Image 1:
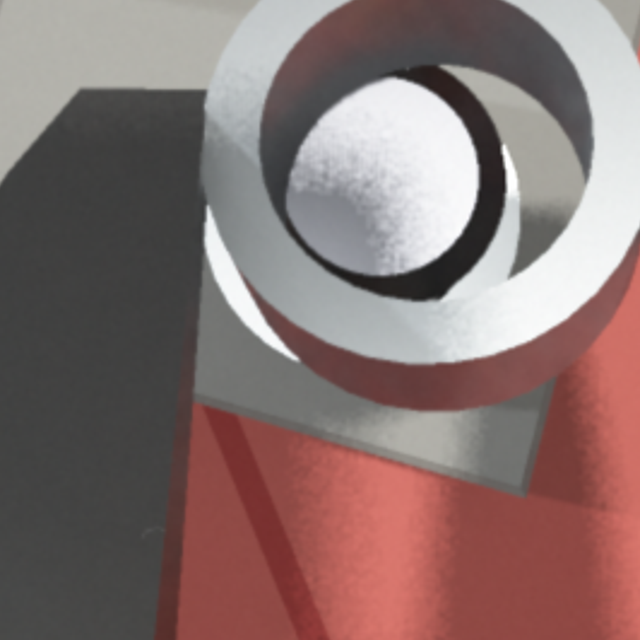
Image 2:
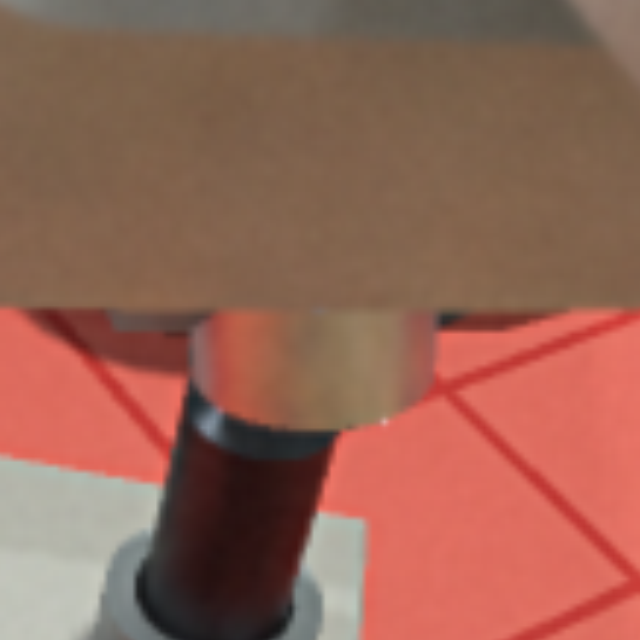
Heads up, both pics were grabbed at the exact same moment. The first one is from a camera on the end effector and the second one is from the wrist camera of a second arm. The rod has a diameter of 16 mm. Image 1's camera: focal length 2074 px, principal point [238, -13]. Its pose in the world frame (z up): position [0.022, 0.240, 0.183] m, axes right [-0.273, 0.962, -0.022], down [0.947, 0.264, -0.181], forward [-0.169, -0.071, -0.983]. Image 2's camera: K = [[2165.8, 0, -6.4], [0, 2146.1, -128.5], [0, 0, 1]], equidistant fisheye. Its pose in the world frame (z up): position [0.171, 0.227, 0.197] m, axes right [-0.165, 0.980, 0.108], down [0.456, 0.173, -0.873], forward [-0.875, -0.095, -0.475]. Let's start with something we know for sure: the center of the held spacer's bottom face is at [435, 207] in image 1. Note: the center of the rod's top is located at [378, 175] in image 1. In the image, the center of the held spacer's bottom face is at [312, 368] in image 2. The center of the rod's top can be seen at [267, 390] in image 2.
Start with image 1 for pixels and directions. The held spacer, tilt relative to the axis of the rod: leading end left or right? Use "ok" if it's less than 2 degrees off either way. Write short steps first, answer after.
Leading end at [435, 207]
10 mm back along its center line: [427, 154]
If it were straight, that would be at [448, 192]
The difference has a component of 20.5 px left
At about 18.7 px/mm, that's 20.5 / 18.7 = 1.1 mm
Its back end leans asin(1.1 / 10) = 6° that way, so its leading end points right
Answer: Right
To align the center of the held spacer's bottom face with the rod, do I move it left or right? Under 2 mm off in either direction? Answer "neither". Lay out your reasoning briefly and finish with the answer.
Leading end at [435, 207], rod at [378, 175]
Gap along the axis ≈ 5.0 mm
Pushed straight on, it lands at [429, 213]
Its miss has a component of 50.1 px right
Scale that way ≈ 16.51 px/mm
Offset = 50.1 / 16.51 = 3.0 mm
Answer: Left
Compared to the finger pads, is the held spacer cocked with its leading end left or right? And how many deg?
Right, 7 degrees
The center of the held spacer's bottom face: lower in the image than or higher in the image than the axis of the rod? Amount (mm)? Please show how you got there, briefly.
Leading end at [435, 207], rod at [378, 175]
Gap along the axis ≈ 5.0 mm
Pushed straight on, it lands at [429, 213]
Its miss has a component of 38.4 px down in the image
Scale that way ≈ 16.58 px/mm
Offset = 38.4 / 16.58 = 2.3 mm
Answer: Lower, 2.3 mm
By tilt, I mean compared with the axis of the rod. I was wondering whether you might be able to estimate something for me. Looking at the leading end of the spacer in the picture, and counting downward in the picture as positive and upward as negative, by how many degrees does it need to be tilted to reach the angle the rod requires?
-12°
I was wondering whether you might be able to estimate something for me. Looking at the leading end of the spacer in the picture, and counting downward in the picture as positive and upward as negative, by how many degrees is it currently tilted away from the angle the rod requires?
+12°
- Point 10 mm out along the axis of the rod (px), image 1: [386, 158]
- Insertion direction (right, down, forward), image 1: [0.02, 0.18, 0.98]
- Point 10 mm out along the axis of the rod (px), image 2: [286, 315]
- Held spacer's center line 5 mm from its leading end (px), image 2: [314, 324]
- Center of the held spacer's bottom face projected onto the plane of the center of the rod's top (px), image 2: [302, 406]
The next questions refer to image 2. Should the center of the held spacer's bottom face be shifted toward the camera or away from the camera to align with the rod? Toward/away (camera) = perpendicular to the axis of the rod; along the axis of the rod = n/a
Away
